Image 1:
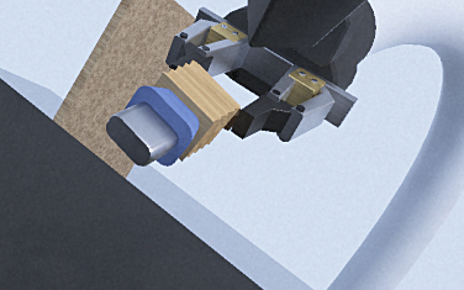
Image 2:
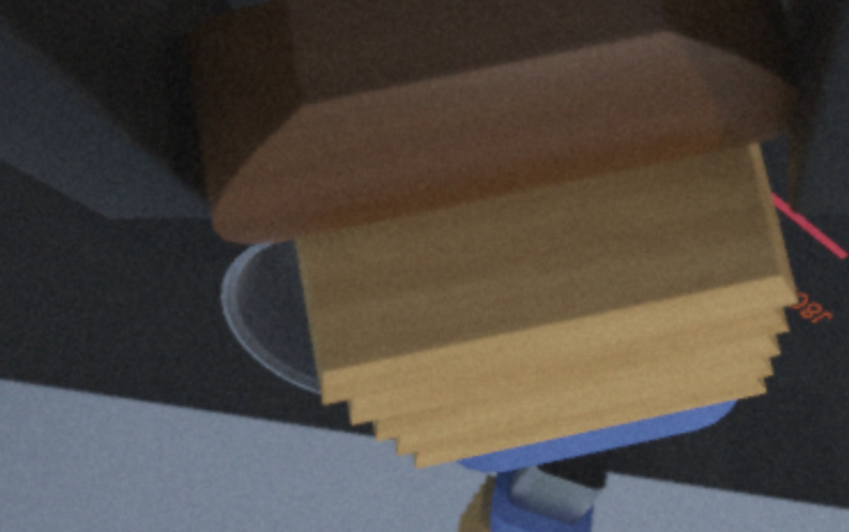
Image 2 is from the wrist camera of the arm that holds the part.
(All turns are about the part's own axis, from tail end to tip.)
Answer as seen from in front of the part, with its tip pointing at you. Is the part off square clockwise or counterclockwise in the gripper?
clockwise
